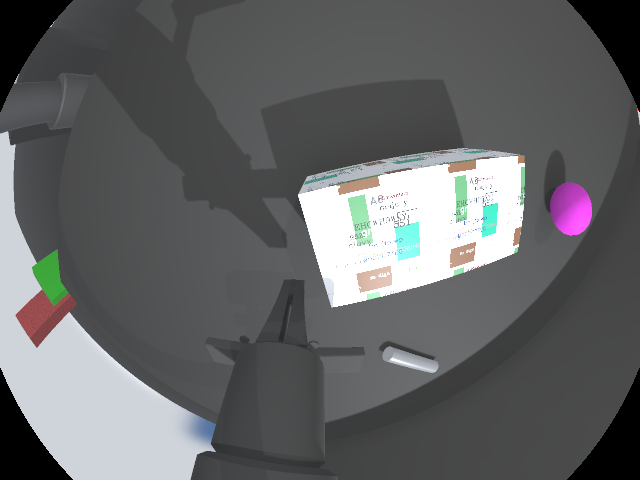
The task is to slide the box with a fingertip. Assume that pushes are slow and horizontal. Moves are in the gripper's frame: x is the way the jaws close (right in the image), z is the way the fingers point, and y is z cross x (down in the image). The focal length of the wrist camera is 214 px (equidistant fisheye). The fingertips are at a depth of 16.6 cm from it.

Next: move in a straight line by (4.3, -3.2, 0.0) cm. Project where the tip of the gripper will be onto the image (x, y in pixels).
(353, 250)

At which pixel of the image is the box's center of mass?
(418, 210)

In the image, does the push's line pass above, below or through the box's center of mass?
Through it

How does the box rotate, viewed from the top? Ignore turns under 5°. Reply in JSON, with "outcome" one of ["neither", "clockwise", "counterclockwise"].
{"outcome": "neither"}

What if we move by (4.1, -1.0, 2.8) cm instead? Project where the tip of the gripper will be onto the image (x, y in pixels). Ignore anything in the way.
(343, 258)
